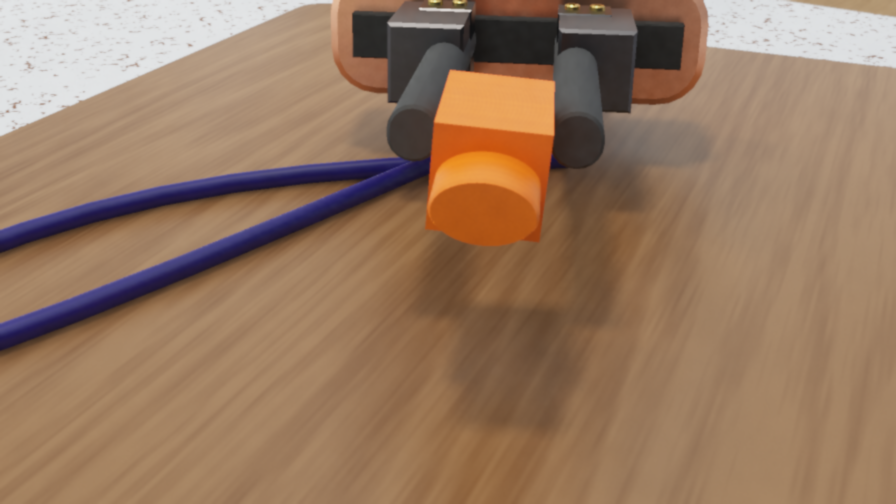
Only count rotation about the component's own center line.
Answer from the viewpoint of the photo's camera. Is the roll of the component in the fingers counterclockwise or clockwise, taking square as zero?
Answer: clockwise

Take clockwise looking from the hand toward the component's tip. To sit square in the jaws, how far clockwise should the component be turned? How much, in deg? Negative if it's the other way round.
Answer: 4

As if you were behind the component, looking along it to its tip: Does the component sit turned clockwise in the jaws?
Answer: no

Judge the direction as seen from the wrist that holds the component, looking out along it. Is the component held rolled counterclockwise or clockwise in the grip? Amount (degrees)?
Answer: counterclockwise, 4 degrees
